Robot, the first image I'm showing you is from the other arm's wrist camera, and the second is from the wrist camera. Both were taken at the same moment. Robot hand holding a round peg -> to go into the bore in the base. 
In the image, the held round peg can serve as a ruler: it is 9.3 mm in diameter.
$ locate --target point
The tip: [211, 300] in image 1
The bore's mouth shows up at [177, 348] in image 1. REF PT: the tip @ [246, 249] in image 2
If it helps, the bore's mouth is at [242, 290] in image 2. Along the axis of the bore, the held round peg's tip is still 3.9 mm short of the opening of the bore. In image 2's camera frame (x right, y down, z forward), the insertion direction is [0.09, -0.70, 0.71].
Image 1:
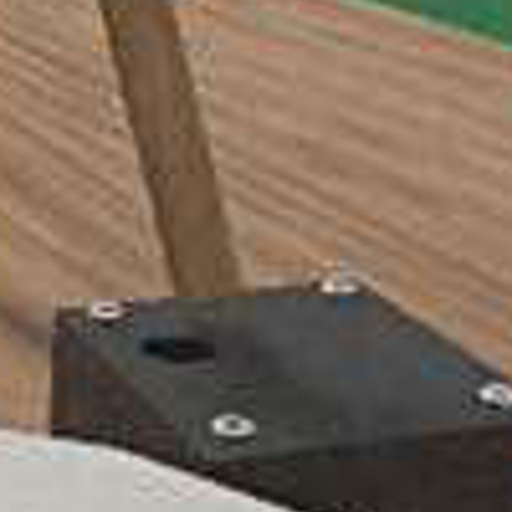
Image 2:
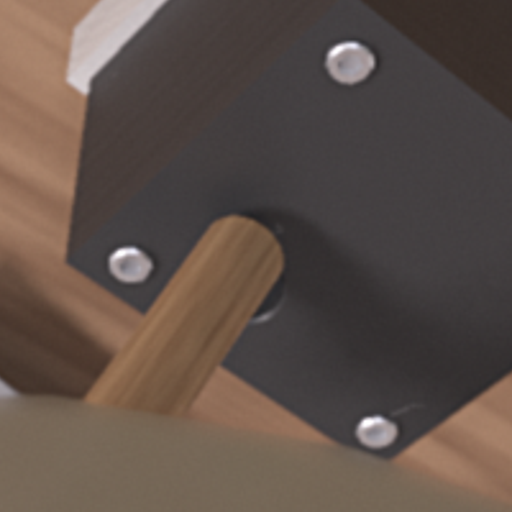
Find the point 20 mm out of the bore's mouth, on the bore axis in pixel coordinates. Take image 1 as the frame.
[189, 202]
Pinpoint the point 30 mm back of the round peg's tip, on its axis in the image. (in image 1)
[155, 82]
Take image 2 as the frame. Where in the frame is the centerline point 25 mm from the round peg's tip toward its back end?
[153, 381]
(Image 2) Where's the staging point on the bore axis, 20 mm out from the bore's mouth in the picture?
[239, 408]
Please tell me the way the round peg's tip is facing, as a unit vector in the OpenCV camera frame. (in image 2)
[0.45, -0.62, 0.65]
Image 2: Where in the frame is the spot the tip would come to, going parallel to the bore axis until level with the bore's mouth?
[246, 227]
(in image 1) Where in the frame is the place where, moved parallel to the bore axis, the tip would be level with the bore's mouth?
[208, 327]
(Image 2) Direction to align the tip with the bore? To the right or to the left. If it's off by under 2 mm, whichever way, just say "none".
none
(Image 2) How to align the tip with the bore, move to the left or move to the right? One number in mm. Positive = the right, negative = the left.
0
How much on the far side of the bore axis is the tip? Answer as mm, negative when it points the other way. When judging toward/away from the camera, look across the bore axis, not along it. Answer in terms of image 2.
-9
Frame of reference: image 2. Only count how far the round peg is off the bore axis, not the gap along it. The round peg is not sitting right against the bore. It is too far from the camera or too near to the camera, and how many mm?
Too near to the camera, by 9 mm.
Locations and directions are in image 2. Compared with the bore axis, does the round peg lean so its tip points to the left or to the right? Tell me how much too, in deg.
right, 21°
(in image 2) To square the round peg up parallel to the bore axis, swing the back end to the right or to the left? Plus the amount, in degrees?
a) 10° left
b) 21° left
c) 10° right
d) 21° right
d
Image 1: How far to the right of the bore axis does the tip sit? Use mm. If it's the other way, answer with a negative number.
4
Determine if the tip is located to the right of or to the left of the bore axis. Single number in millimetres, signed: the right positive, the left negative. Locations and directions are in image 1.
4
